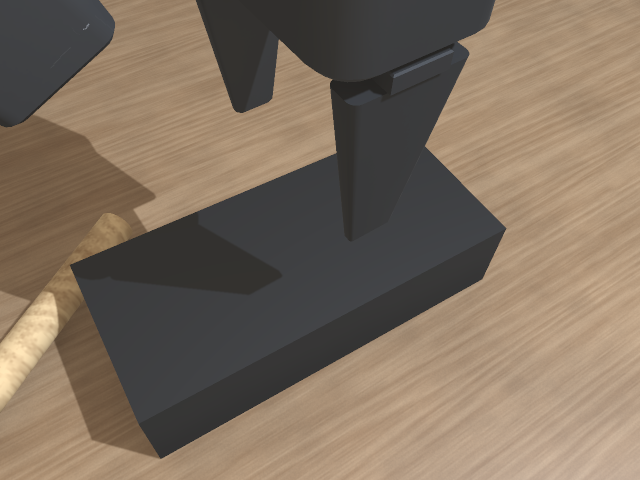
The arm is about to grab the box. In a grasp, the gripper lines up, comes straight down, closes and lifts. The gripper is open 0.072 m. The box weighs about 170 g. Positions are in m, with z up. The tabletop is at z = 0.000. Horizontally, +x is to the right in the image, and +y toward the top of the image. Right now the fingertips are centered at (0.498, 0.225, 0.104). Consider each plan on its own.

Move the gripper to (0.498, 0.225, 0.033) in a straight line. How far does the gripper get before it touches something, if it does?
About 0.059 m

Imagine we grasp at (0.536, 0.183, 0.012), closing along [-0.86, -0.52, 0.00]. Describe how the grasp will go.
The fingers miss it, and close on air.

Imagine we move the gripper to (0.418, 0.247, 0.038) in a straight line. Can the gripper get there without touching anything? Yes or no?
No

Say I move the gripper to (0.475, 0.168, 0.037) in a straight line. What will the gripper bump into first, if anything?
The box
